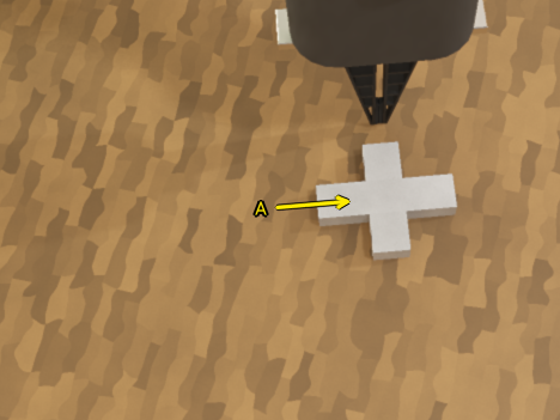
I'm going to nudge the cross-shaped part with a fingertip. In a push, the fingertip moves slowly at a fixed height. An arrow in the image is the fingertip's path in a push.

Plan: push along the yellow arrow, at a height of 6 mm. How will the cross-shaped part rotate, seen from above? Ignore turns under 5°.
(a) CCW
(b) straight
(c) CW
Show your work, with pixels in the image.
The push goes from [277, 207] to [347, 201].
In the image, it goes mostly right.
The center of mass is at [385, 200].
The push's line passes through the center of mass.
Pushing right, through the center of mass, slides it with almost no turn.
Answer: b
